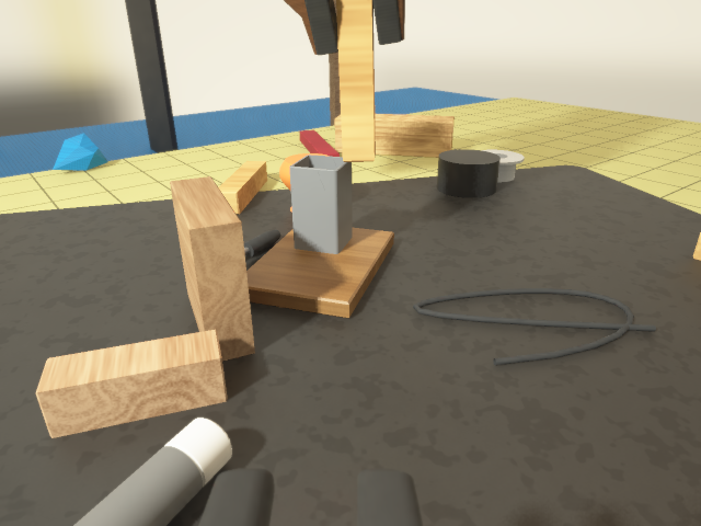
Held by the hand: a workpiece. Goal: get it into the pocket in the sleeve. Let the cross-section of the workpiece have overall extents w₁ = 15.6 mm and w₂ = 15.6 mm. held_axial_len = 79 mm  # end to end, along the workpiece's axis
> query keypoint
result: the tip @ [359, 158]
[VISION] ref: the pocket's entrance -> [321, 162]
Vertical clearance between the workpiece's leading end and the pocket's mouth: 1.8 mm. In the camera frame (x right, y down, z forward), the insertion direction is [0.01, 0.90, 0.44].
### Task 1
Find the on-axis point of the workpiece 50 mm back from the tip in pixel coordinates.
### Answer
[356, 52]

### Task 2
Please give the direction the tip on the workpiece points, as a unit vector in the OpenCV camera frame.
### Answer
[0.03, 0.92, 0.40]

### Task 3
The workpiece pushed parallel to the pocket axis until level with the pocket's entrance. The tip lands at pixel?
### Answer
[359, 162]

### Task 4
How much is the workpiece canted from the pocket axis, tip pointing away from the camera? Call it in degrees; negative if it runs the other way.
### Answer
-2

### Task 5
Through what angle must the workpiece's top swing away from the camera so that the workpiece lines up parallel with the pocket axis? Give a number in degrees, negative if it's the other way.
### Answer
-2

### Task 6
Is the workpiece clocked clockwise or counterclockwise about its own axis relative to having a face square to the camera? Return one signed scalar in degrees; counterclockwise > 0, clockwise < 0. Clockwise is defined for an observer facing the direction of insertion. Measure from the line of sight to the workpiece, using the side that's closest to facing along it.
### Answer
-4

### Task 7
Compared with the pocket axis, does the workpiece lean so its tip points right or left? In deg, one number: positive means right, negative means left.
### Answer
2

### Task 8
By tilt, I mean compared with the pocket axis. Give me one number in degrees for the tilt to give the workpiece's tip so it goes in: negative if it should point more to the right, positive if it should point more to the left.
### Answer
+2°

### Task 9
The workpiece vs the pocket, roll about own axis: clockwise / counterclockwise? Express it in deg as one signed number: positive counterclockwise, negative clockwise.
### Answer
13

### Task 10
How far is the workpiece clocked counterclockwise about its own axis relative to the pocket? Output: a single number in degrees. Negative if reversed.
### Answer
13
